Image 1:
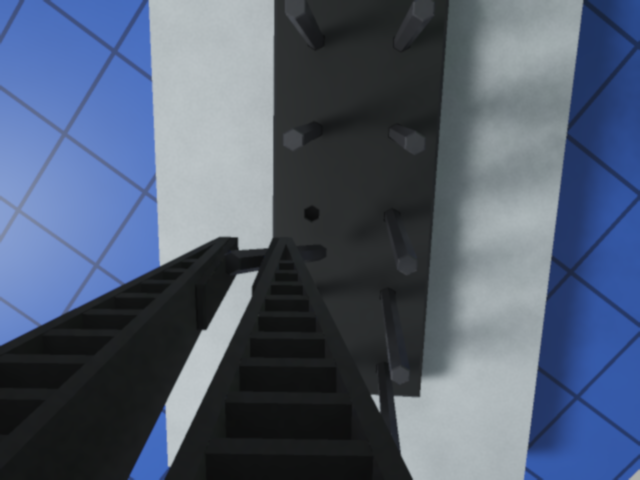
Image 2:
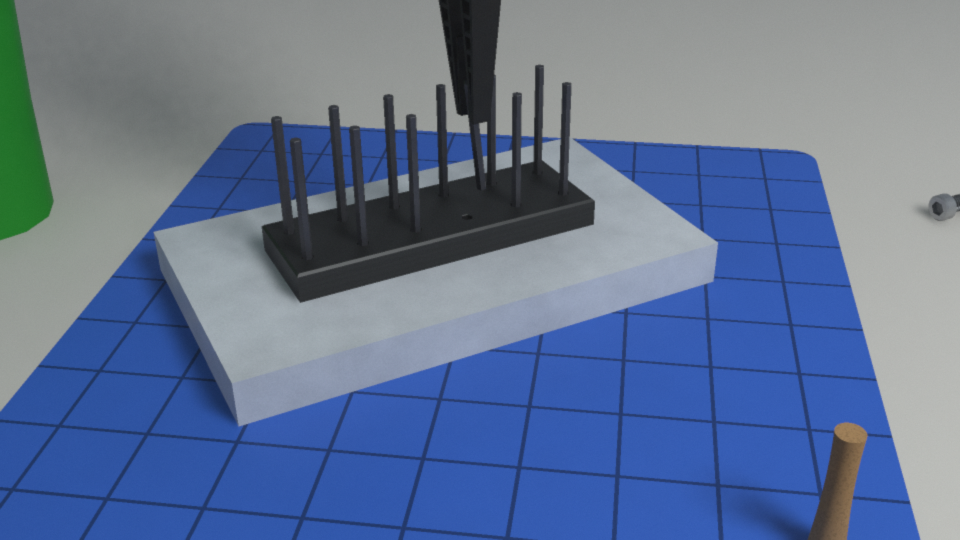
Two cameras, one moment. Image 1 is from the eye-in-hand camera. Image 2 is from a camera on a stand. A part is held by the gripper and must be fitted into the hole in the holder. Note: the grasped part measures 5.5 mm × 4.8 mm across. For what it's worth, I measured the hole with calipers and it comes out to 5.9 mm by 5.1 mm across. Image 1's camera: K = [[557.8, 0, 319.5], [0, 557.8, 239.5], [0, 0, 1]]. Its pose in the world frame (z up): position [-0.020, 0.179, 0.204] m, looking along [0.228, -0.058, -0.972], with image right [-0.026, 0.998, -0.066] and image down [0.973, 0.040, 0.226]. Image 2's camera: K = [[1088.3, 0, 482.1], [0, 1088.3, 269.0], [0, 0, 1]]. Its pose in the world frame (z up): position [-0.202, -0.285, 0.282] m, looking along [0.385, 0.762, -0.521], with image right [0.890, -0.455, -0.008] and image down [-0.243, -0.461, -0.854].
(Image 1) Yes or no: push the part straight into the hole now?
No. Tilt the part's rear end 13° right and 12° toward the bottom of the picture, pivoting on its tip. Shift the part 4 mm left and 11 mm toward the top of the picture. Then push it straight in.
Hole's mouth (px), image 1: x=312, y=213
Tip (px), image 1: x=320, y=252
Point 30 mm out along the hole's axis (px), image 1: x=304, y=231
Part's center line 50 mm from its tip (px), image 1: x=264, y=259
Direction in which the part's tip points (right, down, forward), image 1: [0.28, -0.01, 0.96]
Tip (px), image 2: x=481, y=187
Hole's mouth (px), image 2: x=467, y=216
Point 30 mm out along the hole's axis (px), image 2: x=466, y=165
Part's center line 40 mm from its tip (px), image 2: x=474, y=129
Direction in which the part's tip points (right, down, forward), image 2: [0.08, 0.66, 0.74]
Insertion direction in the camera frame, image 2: [0.01, 0.85, 0.52]
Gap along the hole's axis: 13 mm
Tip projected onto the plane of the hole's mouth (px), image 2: x=481, y=209
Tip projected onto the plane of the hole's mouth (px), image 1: x=322, y=243
